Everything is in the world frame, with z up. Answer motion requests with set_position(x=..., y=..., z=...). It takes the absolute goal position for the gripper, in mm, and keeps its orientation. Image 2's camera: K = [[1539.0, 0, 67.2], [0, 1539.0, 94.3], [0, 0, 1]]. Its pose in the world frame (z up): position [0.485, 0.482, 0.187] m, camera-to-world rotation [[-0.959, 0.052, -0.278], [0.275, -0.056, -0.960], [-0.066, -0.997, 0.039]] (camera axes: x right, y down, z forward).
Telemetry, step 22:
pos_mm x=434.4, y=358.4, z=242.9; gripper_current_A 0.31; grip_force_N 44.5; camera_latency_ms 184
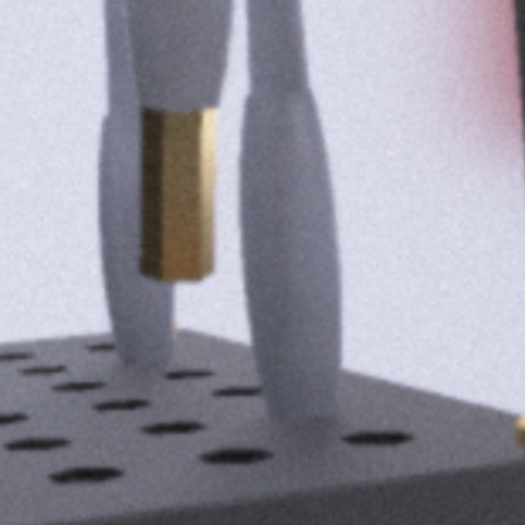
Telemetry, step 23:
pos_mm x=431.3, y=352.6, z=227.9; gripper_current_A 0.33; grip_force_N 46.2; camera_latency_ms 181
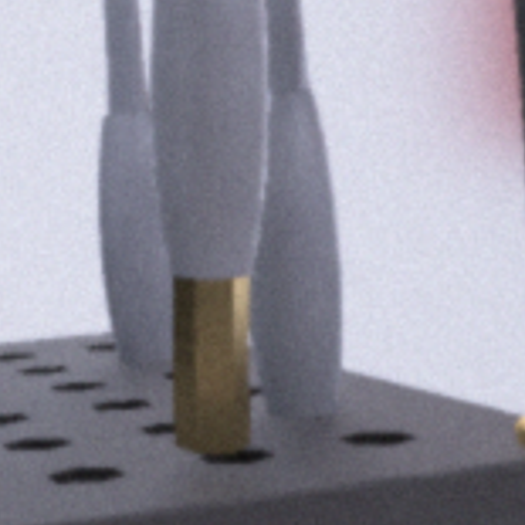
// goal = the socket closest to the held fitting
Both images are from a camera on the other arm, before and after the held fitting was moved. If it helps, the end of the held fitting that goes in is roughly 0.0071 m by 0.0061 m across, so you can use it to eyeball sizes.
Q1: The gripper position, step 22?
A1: x=434.4, y=358.4, z=242.9
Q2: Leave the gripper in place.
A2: set_position(x=431.3, y=352.6, z=227.9)
